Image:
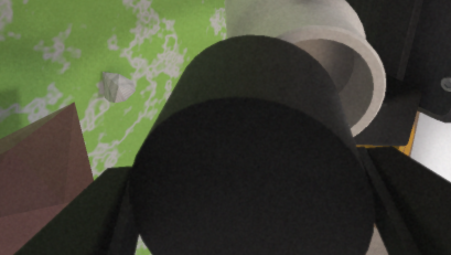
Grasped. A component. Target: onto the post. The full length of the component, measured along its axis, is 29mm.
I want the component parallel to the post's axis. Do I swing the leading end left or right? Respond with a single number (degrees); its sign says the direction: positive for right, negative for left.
-6

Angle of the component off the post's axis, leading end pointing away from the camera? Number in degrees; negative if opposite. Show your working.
If it were straight, the component would be seen about 35° from end-on
It's seen about 28° from end-on
Its back end leans 35 - 28 = 7° closer to the camera, so its leading end points farther from the camera
Answer: 7

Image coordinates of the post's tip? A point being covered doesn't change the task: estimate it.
(313, 92)

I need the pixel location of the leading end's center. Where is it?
(254, 114)

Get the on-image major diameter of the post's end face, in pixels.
140 px

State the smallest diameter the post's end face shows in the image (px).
118 px

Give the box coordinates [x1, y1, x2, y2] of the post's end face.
[245, 29, 383, 149]

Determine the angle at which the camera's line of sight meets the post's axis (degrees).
34 degrees

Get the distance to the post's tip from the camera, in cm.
9.7 cm

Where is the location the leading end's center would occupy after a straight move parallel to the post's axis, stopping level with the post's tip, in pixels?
(252, 100)
